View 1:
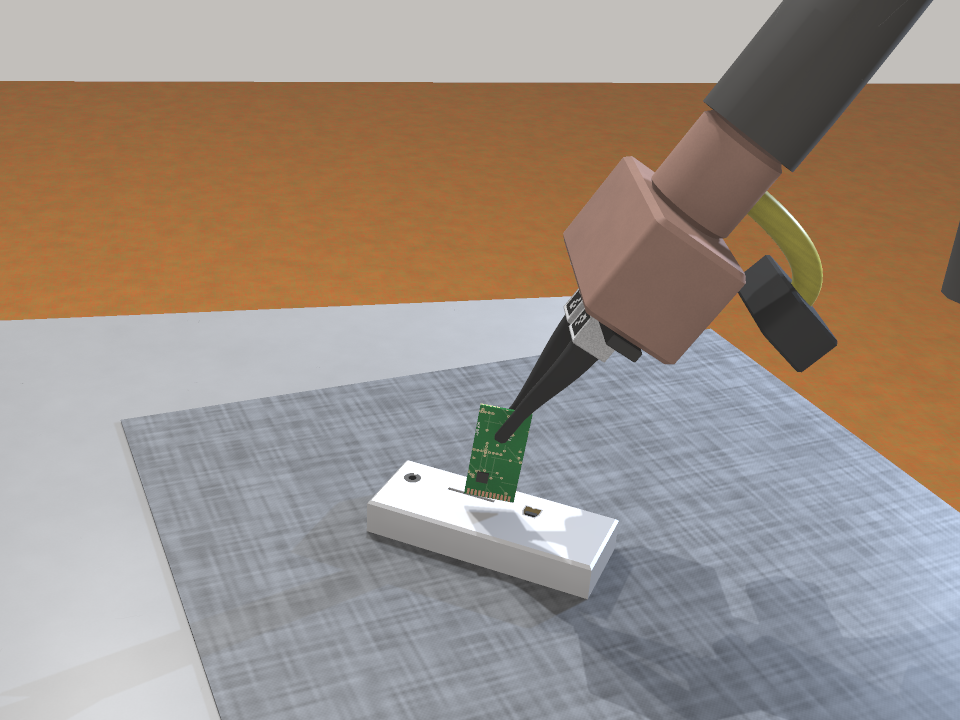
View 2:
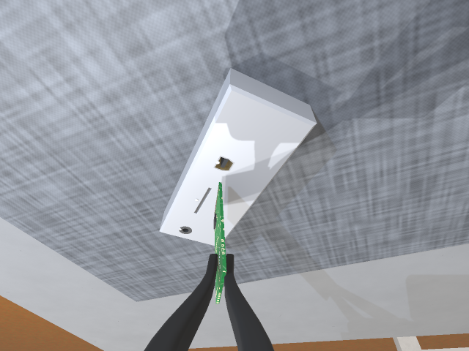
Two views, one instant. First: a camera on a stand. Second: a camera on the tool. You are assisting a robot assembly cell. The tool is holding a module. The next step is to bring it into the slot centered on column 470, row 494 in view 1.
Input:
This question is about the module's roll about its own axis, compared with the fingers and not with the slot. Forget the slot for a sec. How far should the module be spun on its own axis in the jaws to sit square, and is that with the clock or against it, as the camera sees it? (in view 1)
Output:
8.9 degrees against the clock
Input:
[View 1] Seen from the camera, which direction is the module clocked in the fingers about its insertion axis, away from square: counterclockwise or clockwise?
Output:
clockwise
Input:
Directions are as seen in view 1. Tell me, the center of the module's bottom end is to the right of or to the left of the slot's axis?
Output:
Right
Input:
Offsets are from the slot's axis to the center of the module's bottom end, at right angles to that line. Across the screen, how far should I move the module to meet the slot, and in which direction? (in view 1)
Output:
9.7 mm to the left
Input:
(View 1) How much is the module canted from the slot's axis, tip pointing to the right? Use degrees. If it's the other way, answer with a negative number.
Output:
-5.4
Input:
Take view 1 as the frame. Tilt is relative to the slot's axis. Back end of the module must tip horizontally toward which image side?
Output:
Left
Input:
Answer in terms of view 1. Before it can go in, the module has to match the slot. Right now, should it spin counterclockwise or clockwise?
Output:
clockwise
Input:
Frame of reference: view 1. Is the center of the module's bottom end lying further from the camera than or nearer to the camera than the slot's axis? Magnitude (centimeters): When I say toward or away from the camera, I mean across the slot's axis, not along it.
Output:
0.96 cm nearer
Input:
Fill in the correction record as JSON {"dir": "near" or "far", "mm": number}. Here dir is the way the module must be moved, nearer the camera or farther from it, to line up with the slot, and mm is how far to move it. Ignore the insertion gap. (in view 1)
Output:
{"dir": "far", "mm": 9.6}
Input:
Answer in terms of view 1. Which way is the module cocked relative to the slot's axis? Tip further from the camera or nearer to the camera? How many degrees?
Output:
4.2° further
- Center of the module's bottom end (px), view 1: (488, 497)
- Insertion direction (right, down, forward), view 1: [-0.06, 0.88, 0.47]
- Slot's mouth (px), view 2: (202, 201)
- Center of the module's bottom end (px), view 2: (217, 199)
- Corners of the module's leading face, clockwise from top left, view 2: (218, 181), (221, 182), (216, 214), (214, 214)
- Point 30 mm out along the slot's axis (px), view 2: (197, 242)
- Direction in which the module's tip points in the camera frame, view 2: [-0.08, -0.62, 0.78]
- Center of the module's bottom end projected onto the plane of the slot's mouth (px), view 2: (218, 192)
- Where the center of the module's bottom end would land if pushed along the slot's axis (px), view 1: (488, 506)
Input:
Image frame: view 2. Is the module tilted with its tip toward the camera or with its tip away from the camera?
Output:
It's tilted 5.6° with its tip away from the camera.
